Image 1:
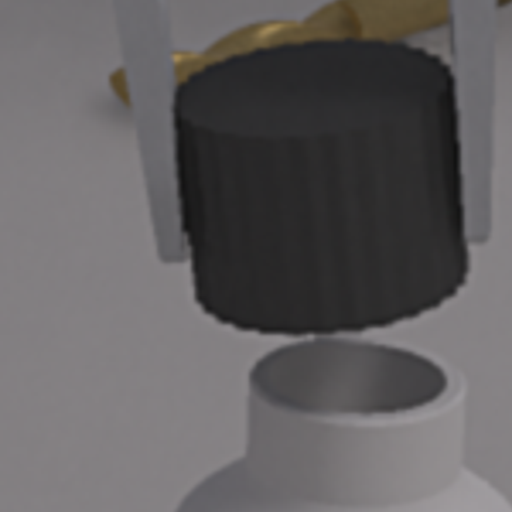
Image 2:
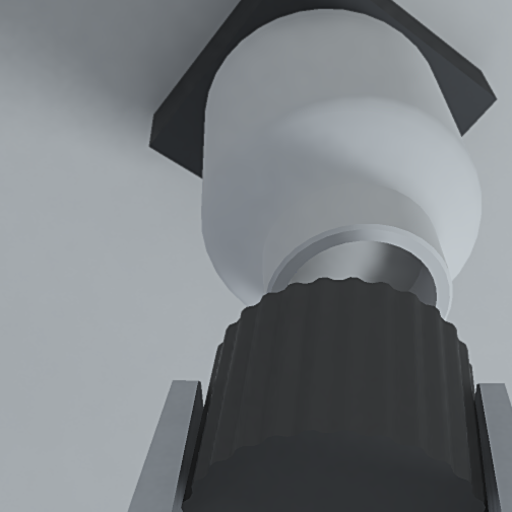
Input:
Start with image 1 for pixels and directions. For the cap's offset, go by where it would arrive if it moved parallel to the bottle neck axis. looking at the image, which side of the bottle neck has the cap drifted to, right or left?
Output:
left
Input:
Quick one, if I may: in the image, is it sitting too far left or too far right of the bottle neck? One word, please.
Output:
left
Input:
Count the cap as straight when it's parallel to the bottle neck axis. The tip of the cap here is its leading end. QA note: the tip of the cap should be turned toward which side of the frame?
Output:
Left
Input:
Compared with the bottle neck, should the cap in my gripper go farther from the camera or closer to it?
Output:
It should go farther from the camera.
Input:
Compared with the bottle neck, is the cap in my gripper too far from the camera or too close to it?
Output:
It's too close to the camera.
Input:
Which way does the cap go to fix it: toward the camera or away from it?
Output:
Away from the camera, 1.7 mm.
